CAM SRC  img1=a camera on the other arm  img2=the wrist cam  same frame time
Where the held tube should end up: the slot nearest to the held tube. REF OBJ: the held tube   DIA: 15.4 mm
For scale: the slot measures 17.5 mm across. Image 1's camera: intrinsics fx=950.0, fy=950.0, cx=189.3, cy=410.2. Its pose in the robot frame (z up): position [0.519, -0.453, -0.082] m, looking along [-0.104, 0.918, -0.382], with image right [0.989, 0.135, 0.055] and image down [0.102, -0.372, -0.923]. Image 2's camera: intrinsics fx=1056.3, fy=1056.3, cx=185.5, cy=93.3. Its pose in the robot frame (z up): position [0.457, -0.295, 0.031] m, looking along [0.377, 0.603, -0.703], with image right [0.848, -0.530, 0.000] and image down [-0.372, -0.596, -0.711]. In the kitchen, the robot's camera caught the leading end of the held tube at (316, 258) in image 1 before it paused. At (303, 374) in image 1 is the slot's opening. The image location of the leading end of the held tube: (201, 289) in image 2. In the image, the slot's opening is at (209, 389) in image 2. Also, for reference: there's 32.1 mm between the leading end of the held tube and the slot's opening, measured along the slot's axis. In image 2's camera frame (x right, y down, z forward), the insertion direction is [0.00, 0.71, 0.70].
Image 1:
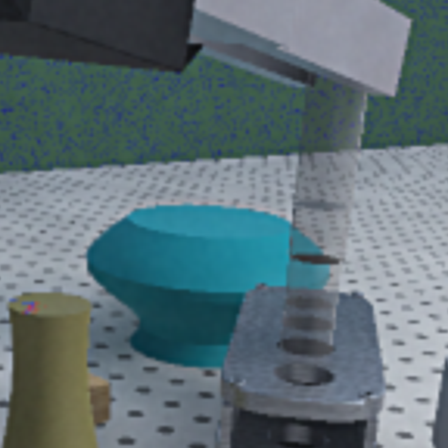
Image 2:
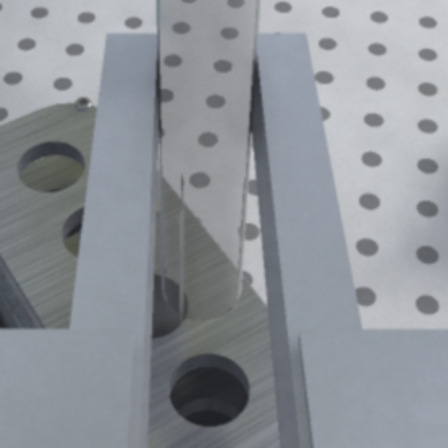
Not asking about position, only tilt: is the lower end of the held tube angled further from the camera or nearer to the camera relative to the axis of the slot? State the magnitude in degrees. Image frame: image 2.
nearer, 1.1°

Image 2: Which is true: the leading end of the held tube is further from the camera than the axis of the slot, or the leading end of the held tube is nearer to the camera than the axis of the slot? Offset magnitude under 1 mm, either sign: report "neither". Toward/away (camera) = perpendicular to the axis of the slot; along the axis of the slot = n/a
further

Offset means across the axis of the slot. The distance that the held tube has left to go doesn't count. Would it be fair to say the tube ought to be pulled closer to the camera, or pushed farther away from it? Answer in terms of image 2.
pulled
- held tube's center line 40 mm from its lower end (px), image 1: (334, 104)
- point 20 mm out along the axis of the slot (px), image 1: (311, 305)
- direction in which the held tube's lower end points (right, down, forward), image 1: [-0.07, 0.93, 0.37]
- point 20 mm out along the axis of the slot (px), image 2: (210, 337)
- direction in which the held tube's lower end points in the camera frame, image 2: [0.00, 0.72, 0.69]
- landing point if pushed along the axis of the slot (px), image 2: (200, 376)
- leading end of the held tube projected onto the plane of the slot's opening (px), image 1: (304, 369)

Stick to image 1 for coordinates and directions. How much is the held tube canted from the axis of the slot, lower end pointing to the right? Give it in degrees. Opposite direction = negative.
-0.8

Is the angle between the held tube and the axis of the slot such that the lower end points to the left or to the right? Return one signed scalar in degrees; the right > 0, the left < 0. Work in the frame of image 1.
-0.8
